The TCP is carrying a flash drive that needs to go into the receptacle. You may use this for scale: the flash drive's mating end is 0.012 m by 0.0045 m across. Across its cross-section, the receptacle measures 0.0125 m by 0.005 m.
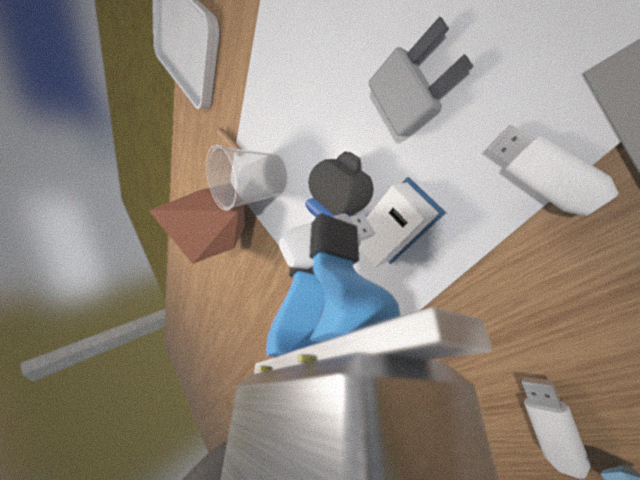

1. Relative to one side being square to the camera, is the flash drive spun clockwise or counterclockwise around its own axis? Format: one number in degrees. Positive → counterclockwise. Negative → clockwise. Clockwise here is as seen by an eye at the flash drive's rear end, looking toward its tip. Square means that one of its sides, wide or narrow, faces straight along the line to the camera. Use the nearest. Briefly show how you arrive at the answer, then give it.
Across its tip, its midline runs from [361, 214] to [373, 235]
Square to the camera, that would run from [363, 213] to [371, 236]
So it's rolled about 16° counterclockwise
Answer: 16

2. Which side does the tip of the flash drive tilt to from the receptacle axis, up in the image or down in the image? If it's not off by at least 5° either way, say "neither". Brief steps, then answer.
Tip at [367, 225]
30 mm back along its center line: [319, 241]
If it were straight, that would be at [324, 239]
The difference has a component of 0.0 px up in the image
At about 2.42 px/mm, that's 0.0 / 2.42 = 0.0 mm
Its rear end leans asin(0.0 / 30) = 0° that way
Answer: neither

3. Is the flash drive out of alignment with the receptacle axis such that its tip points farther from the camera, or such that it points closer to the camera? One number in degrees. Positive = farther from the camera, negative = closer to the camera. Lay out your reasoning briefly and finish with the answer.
If it were straight, the flash drive would be seen about 37° from end-on
It's seen about 44° from end-on
Its rear end leans 44 - 37 = 7° farther from the camera, so its tip points closer to the camera
Answer: -7

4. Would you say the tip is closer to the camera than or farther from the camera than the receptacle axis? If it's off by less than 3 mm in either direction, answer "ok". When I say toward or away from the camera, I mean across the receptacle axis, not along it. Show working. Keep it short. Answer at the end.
Tip at [367, 225], receptacle at [397, 217]
Gap along the axis ≈ 28.3 mm
Pushed straight in, it lands at [396, 215]
Its miss has a component of 0.6 px farther from the camera
Scale that way ≈ 1.61 px/mm
Offset = 0.6 / 1.61 = 0.4 mm
Answer: ok

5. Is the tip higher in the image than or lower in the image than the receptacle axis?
higher

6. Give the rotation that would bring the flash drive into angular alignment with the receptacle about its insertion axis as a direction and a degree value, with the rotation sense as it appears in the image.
anticlockwise 11 deg

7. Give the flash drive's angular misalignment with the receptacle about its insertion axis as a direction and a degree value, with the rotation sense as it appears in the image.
clockwise 11 deg

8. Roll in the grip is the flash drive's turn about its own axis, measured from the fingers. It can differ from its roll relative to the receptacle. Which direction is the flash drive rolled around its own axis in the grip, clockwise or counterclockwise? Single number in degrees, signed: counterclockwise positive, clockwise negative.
0

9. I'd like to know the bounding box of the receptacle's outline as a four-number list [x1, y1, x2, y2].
[387, 206, 408, 228]

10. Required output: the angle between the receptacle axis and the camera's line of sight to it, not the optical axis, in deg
30°
